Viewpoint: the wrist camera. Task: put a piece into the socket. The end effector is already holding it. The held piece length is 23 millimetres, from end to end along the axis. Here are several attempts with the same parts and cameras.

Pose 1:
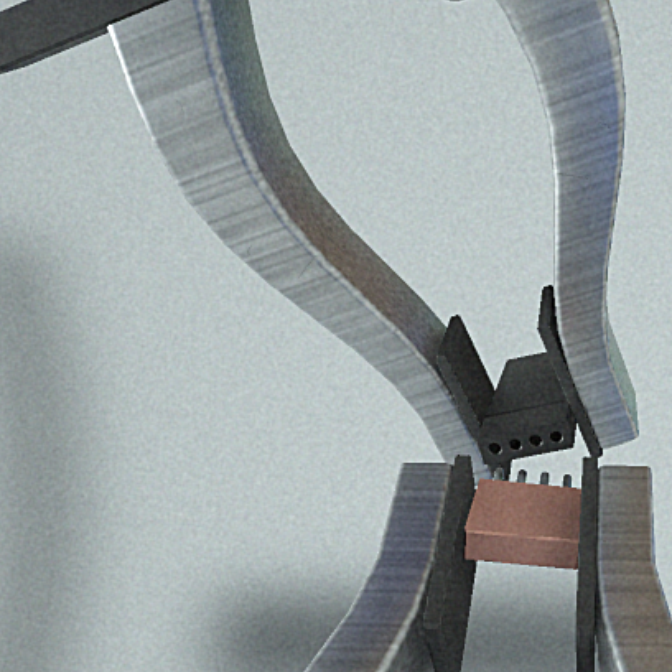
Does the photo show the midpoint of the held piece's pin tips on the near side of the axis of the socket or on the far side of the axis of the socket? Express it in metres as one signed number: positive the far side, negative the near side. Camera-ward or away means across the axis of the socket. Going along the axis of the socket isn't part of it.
+0.0001

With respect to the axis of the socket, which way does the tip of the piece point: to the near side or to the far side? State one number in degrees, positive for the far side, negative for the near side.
+2

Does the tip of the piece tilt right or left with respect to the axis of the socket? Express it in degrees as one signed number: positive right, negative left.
-1

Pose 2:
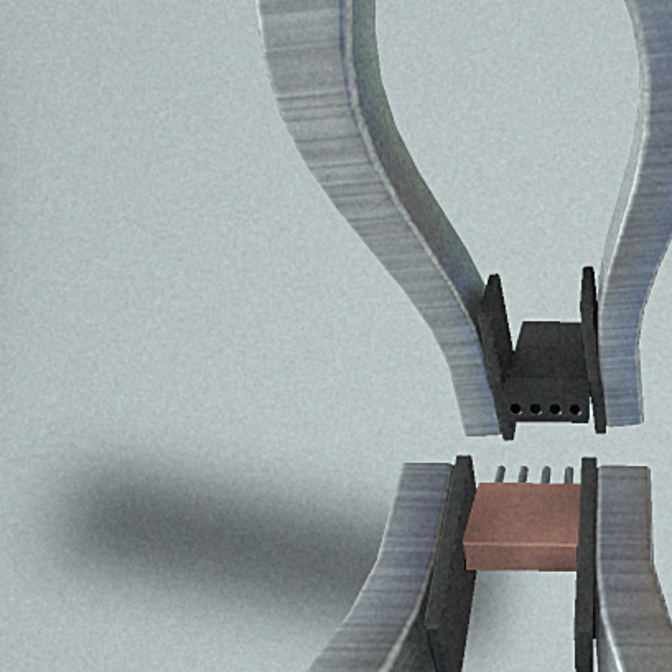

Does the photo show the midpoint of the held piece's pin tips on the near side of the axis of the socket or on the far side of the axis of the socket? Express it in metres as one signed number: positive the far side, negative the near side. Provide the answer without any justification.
0.0000

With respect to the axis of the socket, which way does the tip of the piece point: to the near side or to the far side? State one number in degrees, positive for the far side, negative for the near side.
0

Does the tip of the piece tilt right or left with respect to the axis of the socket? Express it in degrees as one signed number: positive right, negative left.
0

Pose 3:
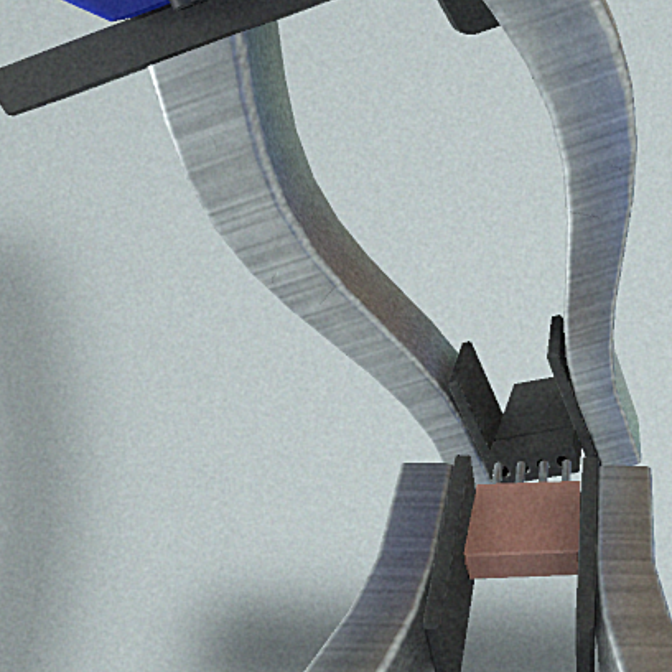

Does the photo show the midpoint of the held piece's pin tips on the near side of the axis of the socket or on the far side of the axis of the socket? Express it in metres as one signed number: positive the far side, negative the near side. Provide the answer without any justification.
-0.0070

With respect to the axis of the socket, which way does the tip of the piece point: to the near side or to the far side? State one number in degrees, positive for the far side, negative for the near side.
-9

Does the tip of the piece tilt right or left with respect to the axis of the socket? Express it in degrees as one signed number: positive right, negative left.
-4

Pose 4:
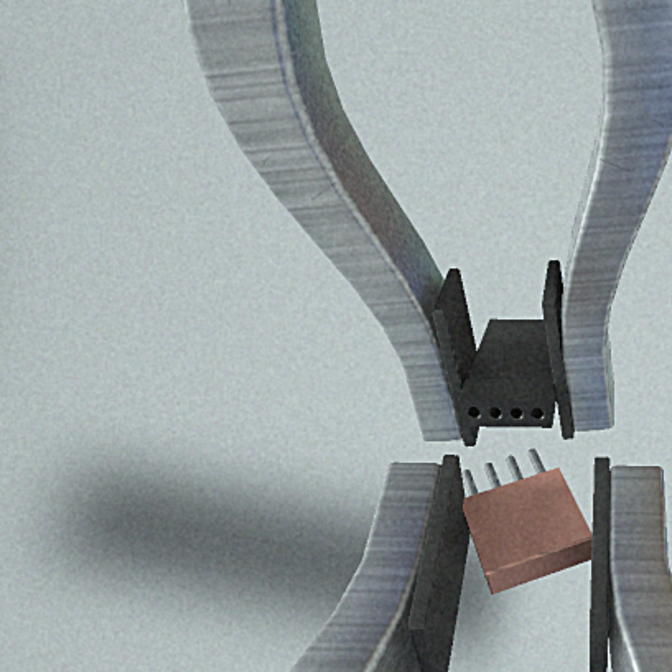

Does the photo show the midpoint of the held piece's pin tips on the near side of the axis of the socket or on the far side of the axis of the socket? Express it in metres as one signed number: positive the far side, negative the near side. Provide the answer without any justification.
+0.0020

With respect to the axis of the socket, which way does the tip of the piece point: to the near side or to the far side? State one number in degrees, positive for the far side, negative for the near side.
-4

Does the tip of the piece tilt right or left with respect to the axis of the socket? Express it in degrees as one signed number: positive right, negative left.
-23

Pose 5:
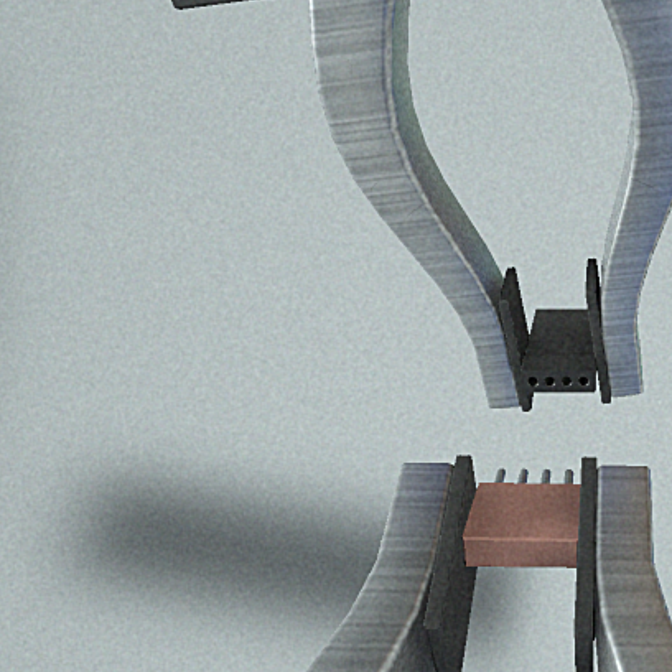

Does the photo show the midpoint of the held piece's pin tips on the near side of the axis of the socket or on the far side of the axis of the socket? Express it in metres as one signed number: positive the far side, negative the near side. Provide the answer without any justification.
-0.0050

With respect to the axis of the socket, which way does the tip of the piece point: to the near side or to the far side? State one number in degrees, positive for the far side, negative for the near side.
+3

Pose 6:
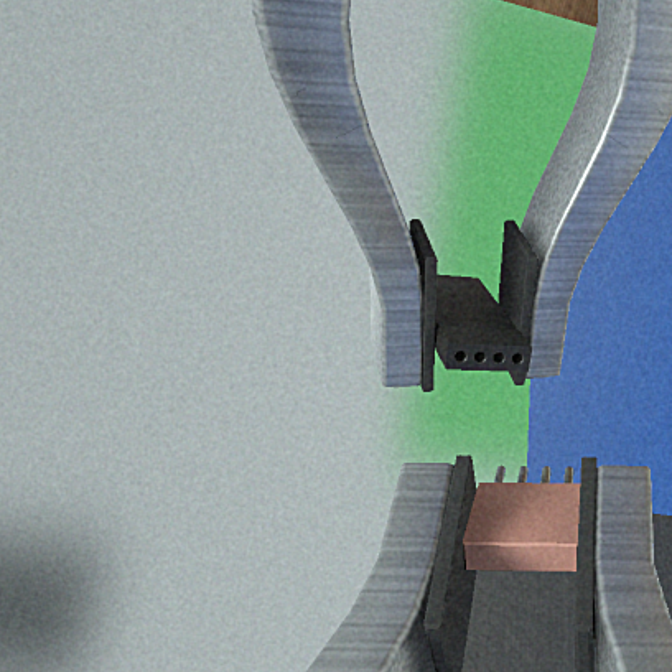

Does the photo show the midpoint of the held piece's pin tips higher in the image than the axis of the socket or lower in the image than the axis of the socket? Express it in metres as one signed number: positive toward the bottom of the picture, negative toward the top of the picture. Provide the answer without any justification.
+0.0060

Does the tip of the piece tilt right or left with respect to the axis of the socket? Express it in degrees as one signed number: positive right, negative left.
+22

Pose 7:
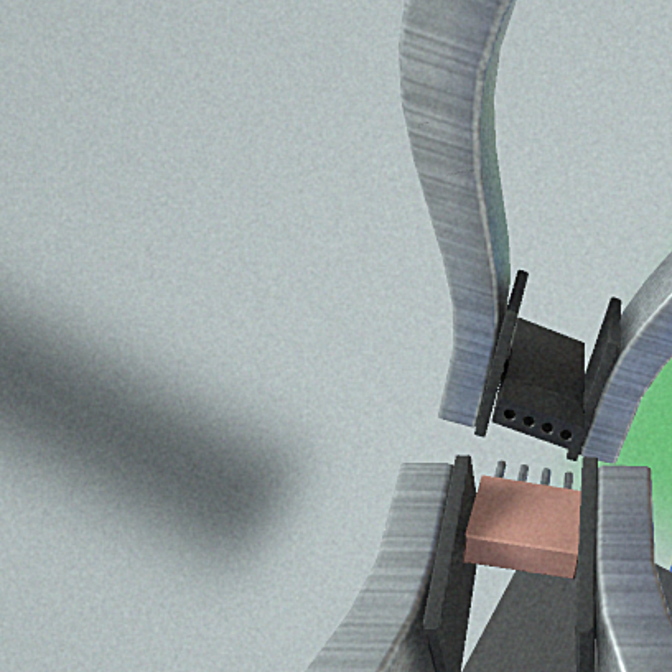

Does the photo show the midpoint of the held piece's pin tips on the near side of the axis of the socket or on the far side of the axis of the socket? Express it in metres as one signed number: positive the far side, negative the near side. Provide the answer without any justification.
-0.0016

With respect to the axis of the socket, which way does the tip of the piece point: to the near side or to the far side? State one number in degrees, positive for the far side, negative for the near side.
+1

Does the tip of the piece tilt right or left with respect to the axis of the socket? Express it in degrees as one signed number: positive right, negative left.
+2

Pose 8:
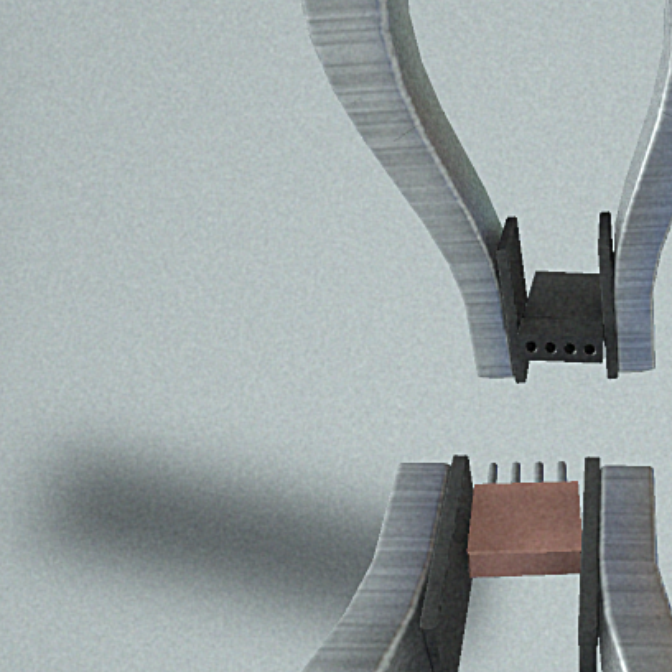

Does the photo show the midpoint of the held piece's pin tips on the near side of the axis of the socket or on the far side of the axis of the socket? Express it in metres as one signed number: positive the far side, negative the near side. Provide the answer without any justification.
+0.0088

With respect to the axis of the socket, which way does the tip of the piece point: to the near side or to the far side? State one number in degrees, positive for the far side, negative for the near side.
-4

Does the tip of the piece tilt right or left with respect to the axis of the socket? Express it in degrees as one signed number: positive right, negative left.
-5
